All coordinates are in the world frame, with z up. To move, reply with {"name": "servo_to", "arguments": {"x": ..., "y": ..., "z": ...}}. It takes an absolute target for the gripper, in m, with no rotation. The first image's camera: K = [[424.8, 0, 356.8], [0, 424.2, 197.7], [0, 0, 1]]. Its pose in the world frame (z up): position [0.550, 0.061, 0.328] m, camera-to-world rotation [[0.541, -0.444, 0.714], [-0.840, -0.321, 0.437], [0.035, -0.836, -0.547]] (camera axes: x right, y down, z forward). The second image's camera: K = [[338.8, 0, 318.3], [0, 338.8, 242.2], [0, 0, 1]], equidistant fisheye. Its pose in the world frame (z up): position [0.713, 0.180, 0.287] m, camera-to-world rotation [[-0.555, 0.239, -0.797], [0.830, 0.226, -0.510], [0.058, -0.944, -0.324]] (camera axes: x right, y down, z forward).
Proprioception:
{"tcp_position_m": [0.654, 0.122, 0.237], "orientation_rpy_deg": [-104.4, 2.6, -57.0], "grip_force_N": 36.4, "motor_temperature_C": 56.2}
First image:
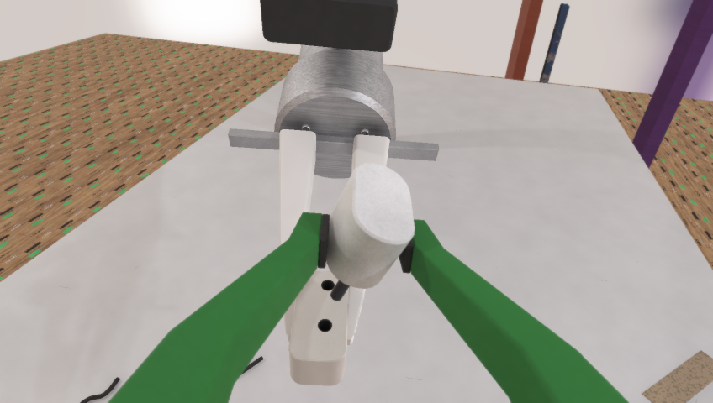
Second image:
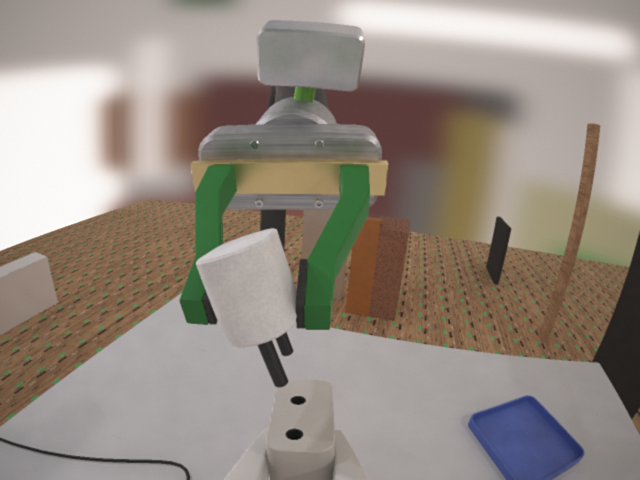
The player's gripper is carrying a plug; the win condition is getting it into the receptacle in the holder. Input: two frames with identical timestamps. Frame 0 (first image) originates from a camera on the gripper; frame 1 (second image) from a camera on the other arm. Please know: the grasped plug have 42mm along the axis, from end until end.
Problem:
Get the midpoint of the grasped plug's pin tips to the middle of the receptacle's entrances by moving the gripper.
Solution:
{"name": "servo_to", "arguments": {"x": 0.654, "y": 0.127, "z": 0.218}}
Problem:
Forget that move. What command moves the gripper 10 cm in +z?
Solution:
{"name": "servo_to", "arguments": {"x": 0.654, "y": 0.122, "z": 0.337}}
